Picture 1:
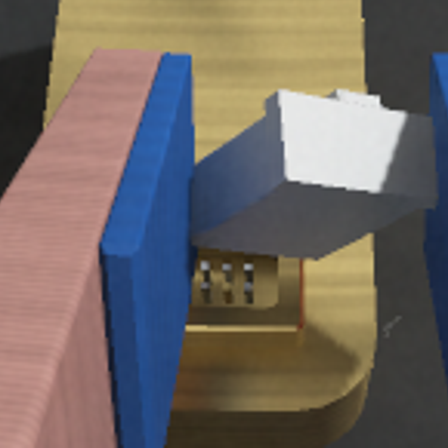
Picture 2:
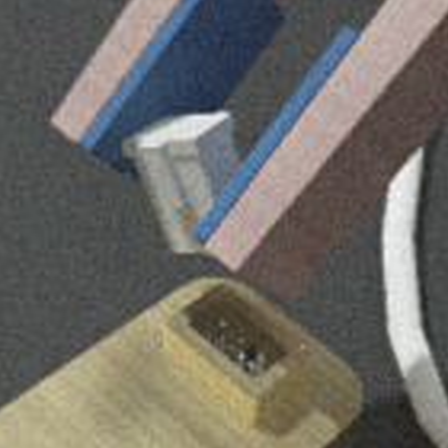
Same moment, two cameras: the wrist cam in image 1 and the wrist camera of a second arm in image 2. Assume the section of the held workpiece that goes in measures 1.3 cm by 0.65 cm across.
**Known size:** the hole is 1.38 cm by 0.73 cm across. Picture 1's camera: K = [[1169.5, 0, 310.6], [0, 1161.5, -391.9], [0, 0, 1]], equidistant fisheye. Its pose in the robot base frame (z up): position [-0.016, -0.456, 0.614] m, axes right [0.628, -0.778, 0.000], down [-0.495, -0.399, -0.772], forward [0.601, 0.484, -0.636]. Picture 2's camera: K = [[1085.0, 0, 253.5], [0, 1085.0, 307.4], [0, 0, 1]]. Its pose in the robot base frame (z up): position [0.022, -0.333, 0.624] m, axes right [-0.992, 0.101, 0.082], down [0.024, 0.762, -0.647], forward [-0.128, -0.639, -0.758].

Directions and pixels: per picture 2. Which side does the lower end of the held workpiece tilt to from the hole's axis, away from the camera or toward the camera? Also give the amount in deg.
22° toward

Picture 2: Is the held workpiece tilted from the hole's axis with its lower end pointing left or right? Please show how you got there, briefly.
Lower end at [219, 242]
10 mm back along its center line: [191, 174]
If it were straight, that would be at [223, 187]
The difference has a component of 33.8 px left
At about 7.95 px/mm, that's 33.8 / 7.95 = 4.3 mm
Its top leans asin(4.3 / 10) = 25° that way, so its lower end points right
So: Right

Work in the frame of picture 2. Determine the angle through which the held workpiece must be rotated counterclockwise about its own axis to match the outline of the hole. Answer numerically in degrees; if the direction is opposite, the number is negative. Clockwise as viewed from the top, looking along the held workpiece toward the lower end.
-5

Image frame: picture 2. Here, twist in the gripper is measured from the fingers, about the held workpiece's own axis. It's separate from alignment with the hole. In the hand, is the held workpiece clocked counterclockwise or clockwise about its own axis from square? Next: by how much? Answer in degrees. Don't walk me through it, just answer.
6° counterclockwise

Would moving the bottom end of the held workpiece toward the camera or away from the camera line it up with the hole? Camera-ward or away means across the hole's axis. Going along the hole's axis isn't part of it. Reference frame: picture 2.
Toward

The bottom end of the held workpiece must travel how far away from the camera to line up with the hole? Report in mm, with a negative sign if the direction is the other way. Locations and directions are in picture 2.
-3.3
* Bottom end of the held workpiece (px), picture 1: [250, 218]
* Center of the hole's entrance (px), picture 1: [203, 271]
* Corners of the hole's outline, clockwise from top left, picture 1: [131, 234], [278, 236], [278, 307], [127, 304]
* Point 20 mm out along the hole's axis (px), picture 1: [183, 195]
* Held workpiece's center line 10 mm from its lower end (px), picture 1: [318, 178]
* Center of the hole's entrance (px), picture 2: [237, 337]
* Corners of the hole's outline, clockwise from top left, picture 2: [184, 322], [221, 296], [290, 352], [254, 380]
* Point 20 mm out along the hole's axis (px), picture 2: [248, 237]
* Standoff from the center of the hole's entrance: 15.1 mm
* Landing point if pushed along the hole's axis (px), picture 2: [213, 316]
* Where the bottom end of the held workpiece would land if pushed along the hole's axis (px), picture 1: [257, 272]
